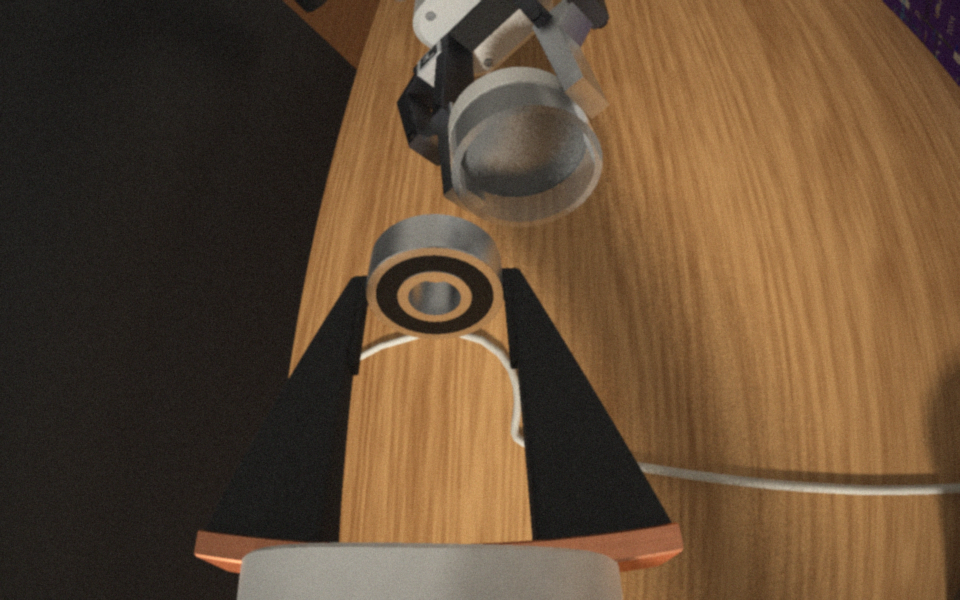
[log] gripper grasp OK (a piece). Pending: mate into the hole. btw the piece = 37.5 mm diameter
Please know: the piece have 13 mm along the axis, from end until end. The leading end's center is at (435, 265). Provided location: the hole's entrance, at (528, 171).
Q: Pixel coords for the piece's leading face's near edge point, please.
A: (424, 214)

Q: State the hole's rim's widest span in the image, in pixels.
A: 136 px

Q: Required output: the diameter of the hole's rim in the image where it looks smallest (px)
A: 107 px

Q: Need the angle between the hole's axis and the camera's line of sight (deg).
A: 38.1°

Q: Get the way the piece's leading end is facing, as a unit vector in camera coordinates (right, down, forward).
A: [-0.04, -0.75, 0.66]

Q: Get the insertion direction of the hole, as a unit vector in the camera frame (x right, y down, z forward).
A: [-0.08, -0.78, 0.62]

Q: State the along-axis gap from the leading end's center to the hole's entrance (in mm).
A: 12.1 mm

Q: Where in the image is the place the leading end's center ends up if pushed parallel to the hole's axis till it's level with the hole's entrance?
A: (434, 235)

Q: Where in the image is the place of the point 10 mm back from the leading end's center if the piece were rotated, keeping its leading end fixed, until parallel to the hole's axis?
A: (436, 292)

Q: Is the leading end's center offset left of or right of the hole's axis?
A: left

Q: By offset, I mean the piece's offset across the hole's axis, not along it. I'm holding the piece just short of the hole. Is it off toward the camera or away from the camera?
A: It's off away from the camera.

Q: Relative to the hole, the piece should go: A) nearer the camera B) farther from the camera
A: A

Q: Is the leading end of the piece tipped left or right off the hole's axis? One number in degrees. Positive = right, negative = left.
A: 2.3

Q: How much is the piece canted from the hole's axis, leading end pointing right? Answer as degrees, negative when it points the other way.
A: 2.3

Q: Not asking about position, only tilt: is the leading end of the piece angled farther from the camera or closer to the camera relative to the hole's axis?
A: farther

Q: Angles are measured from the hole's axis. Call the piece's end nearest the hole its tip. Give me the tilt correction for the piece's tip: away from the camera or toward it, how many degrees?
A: Toward the camera, 3.5°
